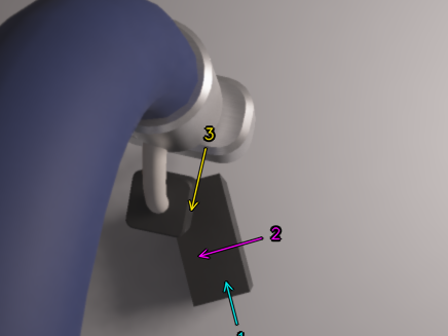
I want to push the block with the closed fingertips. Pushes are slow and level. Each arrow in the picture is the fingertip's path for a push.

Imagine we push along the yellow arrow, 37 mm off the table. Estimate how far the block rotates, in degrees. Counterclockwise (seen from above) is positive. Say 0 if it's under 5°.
9
